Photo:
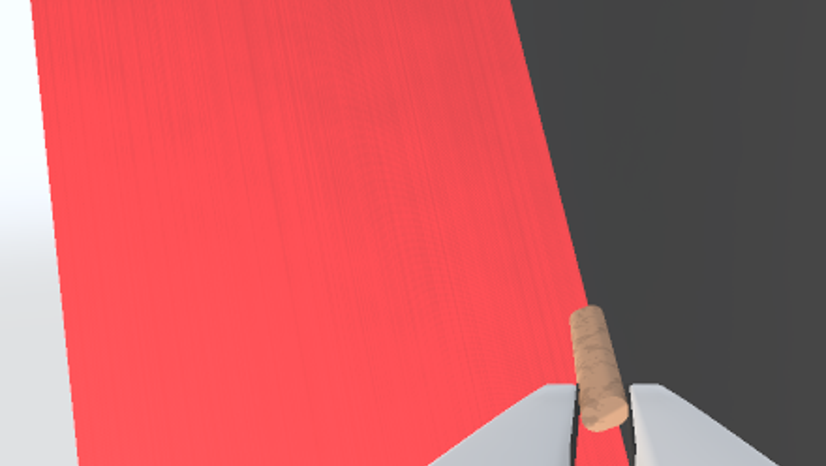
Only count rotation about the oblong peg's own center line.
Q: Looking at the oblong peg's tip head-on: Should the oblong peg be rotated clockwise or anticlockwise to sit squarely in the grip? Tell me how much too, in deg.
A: 19 degrees anticlockwise
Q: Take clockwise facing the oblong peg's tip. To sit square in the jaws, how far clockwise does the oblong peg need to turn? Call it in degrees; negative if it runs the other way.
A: -19
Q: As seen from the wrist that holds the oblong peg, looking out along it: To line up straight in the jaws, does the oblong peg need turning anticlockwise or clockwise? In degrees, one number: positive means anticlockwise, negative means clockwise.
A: -19
